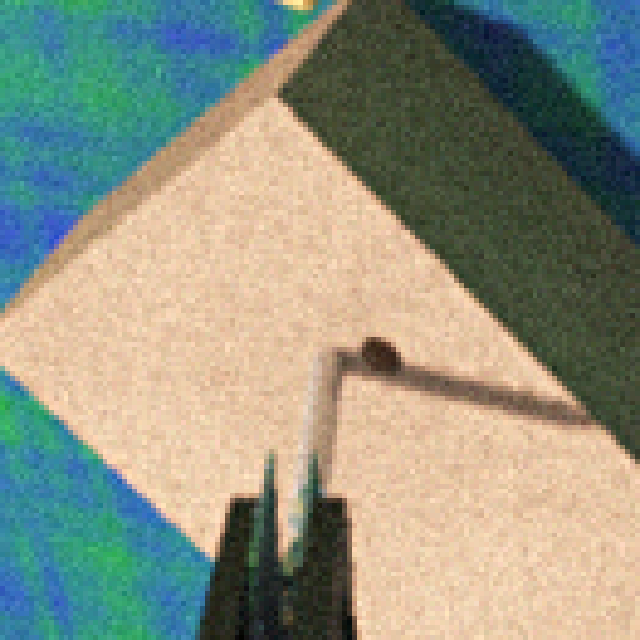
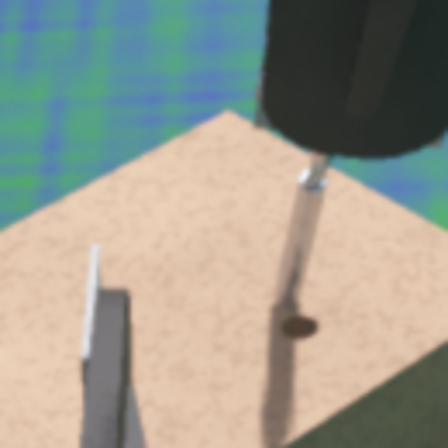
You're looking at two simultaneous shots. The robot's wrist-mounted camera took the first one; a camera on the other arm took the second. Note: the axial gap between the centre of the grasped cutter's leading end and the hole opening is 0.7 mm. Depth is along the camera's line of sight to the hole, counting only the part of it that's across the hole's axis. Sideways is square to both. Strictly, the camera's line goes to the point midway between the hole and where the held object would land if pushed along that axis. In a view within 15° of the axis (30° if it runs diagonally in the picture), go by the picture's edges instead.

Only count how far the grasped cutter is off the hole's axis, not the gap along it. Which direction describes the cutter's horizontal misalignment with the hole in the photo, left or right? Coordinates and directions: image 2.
Left
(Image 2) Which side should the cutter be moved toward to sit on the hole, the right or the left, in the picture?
right
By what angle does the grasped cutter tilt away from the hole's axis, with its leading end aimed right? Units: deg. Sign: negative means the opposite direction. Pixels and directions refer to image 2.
-9
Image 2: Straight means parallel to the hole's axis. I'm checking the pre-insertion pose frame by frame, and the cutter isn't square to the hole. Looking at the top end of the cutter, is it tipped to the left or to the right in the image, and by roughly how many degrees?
To the right, about 9°
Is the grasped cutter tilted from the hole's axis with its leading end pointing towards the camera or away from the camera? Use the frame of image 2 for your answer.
away
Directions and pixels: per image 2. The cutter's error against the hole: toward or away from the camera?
Away
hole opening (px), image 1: (380, 355)
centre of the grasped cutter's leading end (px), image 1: (329, 361)
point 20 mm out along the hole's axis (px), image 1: (291, 493)
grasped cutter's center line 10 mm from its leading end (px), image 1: (321, 416)
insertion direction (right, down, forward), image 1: [0.34, -0.65, 0.68]
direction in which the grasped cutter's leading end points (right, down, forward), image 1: [-0.01, -0.55, 0.83]
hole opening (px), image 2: (300, 327)
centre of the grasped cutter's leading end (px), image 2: (286, 295)
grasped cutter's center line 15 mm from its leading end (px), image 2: (303, 224)
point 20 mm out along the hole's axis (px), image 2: (292, 182)
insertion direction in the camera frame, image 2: [0.05, 0.80, 0.60]
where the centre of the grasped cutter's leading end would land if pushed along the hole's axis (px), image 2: (287, 300)
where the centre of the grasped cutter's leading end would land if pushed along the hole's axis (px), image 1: (331, 357)
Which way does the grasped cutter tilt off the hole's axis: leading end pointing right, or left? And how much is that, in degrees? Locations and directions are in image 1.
13° left
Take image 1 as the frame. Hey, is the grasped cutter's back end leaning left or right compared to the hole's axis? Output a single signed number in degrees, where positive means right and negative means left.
13
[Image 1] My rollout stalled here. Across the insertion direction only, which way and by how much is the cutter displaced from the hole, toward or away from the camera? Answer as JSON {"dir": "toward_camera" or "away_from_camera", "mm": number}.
{"dir": "away_from_camera", "mm": 4.0}
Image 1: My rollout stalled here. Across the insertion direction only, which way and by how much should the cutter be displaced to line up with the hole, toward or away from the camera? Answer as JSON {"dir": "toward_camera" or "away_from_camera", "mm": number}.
{"dir": "toward_camera", "mm": 4.0}
